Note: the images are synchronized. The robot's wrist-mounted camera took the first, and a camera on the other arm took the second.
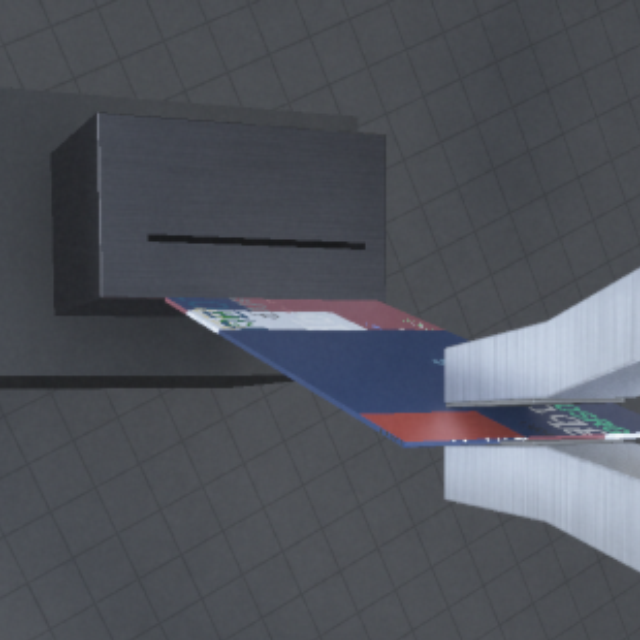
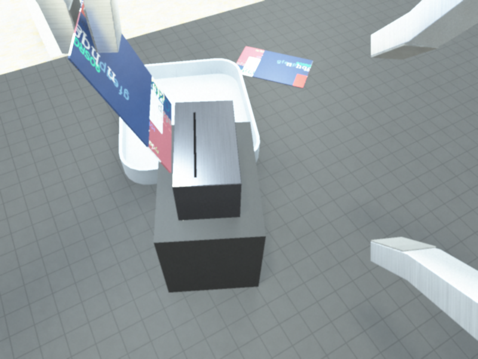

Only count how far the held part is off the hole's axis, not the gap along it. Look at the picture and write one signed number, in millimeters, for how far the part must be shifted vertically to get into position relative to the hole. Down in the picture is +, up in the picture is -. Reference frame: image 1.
-13.4 mm
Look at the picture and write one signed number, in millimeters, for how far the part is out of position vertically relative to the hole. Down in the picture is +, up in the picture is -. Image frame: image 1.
+13.4 mm
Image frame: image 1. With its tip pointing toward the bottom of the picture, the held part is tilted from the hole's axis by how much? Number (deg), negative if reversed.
-20.9
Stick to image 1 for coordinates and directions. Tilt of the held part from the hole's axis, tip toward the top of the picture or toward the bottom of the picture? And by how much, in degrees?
up, 20.9°
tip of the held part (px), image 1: [275, 300]
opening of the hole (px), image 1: [260, 242]
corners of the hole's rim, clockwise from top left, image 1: [150, 234], [362, 242], [362, 249], [150, 241]
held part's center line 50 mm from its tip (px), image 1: [410, 369]
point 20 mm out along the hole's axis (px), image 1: [304, 225]
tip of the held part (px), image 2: [170, 136]
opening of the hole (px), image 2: [194, 142]
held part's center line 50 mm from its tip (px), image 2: [124, 77]
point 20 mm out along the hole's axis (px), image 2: [192, 119]
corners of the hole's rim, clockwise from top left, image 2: [193, 113], [195, 113], [196, 176], [194, 176]
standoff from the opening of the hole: 6.5 mm
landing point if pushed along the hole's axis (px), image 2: [172, 144]
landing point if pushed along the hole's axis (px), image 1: [261, 304]
